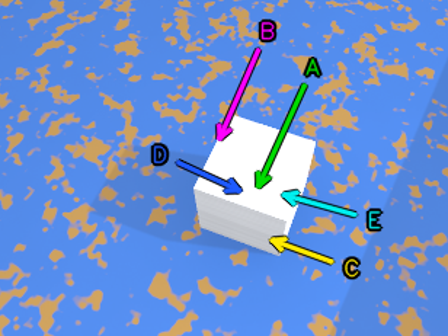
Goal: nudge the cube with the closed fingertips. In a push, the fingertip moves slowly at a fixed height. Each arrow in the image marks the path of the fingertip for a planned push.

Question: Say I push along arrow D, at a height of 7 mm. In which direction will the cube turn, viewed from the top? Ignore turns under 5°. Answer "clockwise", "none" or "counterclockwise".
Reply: none
